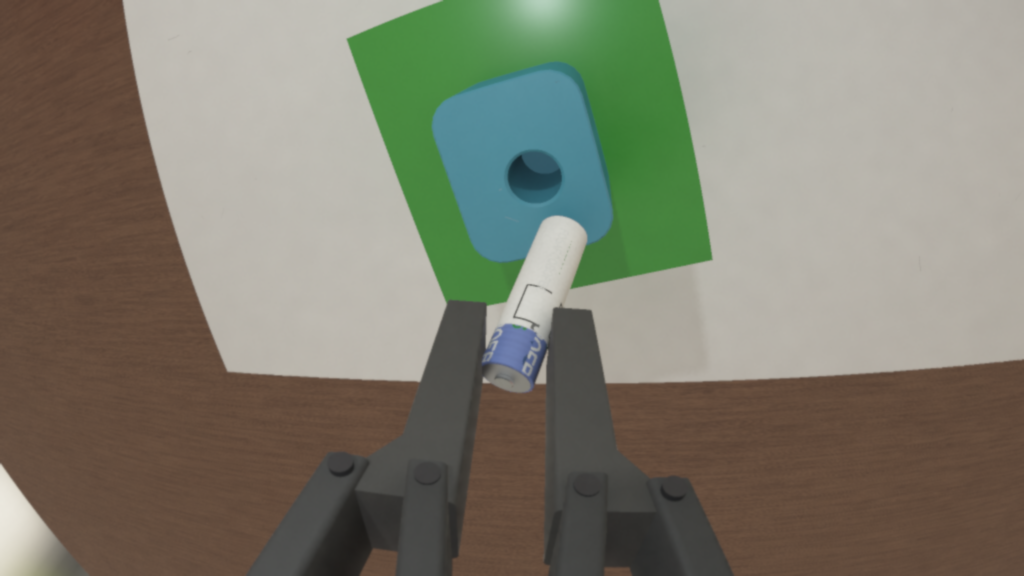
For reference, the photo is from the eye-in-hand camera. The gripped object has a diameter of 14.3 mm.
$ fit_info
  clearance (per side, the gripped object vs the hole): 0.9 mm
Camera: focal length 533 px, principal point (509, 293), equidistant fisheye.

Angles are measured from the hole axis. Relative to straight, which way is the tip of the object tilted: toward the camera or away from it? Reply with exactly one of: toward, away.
toward
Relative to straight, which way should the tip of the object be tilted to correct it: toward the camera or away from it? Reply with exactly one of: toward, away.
away
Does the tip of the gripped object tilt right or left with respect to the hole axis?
right
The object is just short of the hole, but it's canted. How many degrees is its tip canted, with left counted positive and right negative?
-8°
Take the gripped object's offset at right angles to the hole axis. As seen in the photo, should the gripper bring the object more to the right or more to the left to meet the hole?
It should bring it more to the left.
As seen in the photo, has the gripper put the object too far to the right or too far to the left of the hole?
It has put it too far to the right.
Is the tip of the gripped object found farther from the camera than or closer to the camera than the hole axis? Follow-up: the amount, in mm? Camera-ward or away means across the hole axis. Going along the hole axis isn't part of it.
farther, 12.9 mm
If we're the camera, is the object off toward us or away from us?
away from us
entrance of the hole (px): (534, 178)
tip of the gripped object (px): (563, 233)
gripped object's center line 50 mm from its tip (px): (505, 378)
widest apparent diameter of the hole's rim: 55 px
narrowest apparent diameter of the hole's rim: 52 px
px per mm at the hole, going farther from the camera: 3.2
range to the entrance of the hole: 15.7 cm
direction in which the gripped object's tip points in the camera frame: [0.34, -0.77, 0.55]
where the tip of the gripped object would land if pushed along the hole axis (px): (564, 227)
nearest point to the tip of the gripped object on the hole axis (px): (532, 183)
